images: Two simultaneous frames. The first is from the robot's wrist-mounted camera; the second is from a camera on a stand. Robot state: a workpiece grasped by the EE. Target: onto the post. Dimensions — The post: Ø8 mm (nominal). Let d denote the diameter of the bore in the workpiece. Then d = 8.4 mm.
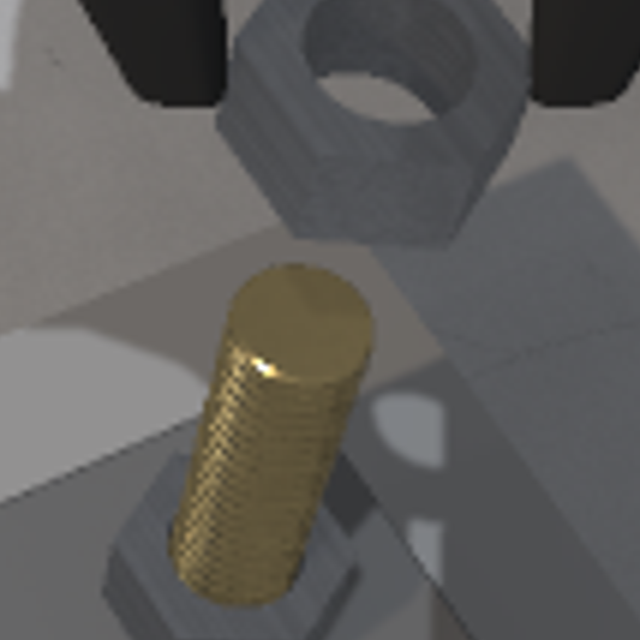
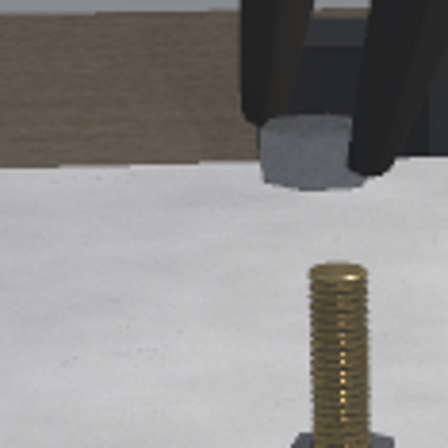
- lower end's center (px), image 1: (362, 141)
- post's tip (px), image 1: (303, 321)
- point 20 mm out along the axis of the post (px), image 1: (377, 73)
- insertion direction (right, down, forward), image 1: [-0.19, 0.49, 0.85]
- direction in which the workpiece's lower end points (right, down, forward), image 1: [-0.18, 0.48, 0.85]
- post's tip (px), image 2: (338, 269)
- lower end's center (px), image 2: (317, 179)
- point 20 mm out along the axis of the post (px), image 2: (335, 114)
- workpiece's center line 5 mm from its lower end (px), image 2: (317, 139)
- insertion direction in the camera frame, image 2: [-0.02, 0.91, 0.41]
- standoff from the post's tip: 12.1 mm
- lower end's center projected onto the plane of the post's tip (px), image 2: (319, 272)
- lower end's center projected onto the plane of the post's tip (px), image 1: (319, 284)
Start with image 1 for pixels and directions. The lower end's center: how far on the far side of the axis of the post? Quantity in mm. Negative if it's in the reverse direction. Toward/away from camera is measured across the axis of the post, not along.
+2.6
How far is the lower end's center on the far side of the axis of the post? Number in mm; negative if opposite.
+2.6
